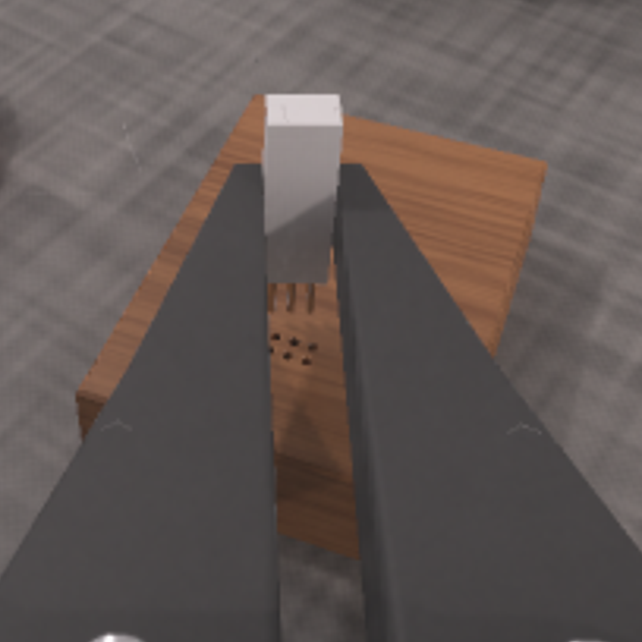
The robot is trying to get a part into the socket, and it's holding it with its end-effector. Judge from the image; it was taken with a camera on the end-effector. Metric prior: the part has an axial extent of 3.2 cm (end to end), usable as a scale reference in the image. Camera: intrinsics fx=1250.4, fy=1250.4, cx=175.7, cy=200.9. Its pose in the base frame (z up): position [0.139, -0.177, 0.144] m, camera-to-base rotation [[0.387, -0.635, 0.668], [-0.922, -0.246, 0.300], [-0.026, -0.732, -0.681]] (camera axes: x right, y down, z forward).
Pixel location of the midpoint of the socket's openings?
[290, 348]

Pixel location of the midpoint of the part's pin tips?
[290, 304]

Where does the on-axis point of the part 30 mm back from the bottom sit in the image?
[303, 122]

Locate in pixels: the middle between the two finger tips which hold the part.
[296, 185]

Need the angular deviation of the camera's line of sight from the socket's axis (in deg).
40 degrees

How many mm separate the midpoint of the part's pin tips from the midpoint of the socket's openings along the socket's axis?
3.8 mm

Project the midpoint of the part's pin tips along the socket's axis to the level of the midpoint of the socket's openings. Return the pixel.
[289, 323]

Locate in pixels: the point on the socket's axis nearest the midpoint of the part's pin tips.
[291, 329]

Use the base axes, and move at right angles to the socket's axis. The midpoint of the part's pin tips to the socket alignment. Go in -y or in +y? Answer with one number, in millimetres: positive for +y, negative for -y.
-1.6

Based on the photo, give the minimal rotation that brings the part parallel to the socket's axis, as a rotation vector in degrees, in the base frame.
[0, -3, 0]

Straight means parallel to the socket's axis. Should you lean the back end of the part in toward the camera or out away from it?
toward

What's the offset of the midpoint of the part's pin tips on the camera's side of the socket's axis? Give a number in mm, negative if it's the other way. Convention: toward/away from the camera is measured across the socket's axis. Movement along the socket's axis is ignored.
-4.4

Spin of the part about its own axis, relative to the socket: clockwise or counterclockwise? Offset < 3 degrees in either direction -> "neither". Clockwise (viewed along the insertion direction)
counterclockwise

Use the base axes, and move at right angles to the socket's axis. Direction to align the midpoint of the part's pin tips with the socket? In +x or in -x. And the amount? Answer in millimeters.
-x, 4.1 mm

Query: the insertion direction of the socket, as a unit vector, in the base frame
[0.00, 0.00, -1.00]
